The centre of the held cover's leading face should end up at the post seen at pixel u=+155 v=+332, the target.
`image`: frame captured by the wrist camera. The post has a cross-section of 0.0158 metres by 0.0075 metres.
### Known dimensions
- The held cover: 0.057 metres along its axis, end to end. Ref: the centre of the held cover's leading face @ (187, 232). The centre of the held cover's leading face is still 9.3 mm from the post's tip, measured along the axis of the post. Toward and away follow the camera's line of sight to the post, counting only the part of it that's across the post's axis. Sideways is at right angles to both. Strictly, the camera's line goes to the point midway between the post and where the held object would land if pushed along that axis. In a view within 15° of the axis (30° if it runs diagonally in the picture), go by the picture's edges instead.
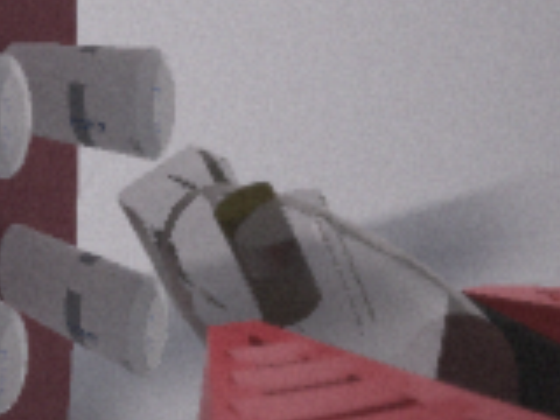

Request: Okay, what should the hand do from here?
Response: Tilt the held cover's rear end 9.2° up in the image and 17.4° away from the camera, pivoting on its leading end. Twist it 30.4° clockwise, as seen from its rear end. Move the held cover 14 mm down in the image and 10 mm away from the camera. Then slide it straight on.
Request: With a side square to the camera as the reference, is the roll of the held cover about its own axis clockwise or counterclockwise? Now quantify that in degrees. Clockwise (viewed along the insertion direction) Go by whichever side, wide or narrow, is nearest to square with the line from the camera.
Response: Clockwise, 24.4°
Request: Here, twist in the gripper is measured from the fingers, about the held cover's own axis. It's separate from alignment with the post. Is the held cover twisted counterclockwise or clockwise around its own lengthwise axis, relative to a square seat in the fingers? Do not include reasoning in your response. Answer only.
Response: Counterclockwise
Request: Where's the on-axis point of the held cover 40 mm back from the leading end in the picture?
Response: (340, 342)
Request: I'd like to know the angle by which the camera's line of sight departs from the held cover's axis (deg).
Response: 26.2°
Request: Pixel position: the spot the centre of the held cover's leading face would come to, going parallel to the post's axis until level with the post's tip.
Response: (144, 219)
